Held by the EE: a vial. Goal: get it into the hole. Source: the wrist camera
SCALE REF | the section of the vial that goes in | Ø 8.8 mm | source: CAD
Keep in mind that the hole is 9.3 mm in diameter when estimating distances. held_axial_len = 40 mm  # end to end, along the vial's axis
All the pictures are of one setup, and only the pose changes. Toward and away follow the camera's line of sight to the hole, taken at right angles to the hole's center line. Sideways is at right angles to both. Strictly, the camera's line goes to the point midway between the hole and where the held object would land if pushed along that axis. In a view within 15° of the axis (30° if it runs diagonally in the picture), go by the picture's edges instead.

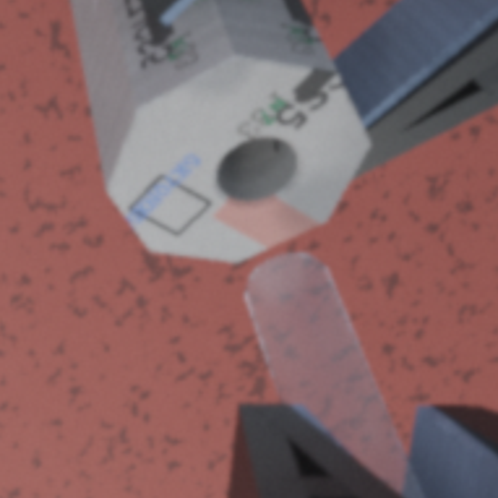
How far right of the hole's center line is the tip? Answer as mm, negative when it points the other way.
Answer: -0.9
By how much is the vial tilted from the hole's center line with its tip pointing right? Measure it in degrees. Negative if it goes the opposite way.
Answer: -1
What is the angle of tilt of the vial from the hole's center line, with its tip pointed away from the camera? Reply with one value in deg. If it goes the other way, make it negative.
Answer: -1

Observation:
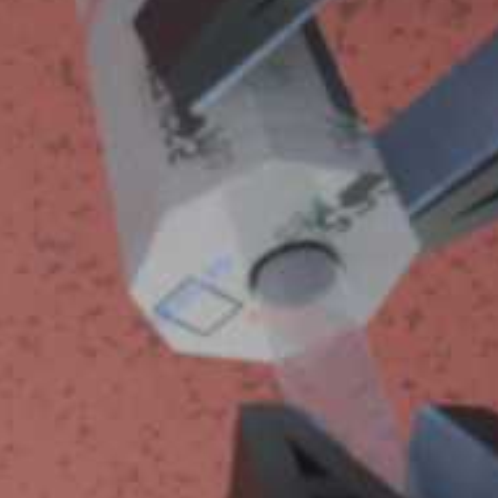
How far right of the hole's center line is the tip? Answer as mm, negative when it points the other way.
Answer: 0.0
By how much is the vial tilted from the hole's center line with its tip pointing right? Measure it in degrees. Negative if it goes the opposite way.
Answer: 0
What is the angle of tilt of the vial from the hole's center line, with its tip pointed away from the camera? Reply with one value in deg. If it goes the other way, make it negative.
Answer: 0

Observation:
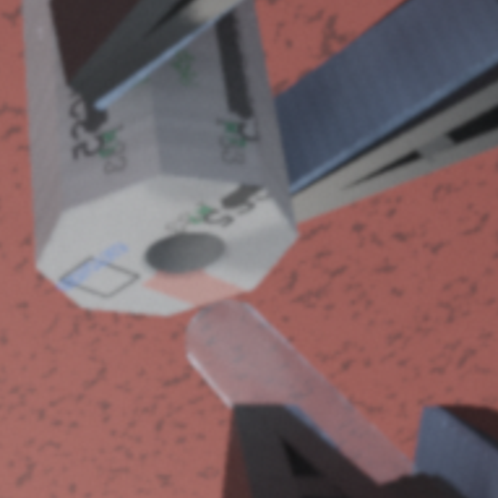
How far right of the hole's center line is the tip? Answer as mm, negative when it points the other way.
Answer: 2.6
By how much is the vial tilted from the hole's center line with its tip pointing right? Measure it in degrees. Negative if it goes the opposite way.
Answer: -21
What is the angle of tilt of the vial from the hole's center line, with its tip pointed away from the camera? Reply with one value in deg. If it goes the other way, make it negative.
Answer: 28

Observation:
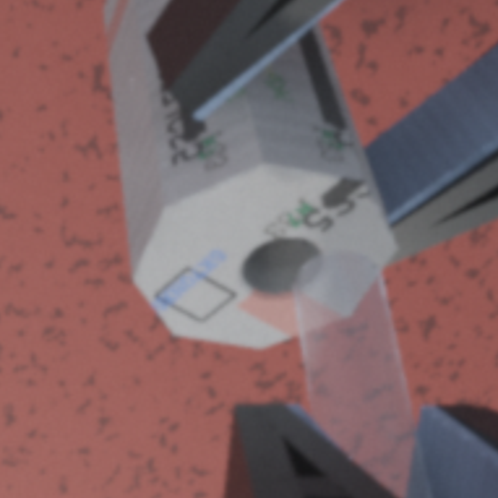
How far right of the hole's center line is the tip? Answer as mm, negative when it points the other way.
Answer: 5.2
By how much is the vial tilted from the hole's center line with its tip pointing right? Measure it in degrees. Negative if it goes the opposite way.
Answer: 4
